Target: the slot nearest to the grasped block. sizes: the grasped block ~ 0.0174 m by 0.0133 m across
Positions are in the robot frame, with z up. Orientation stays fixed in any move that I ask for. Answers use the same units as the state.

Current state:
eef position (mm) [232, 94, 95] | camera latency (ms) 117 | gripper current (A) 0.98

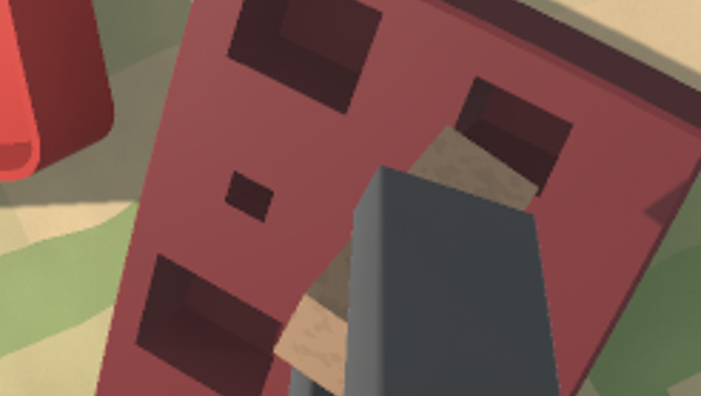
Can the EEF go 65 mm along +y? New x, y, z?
[232, 159, 95]
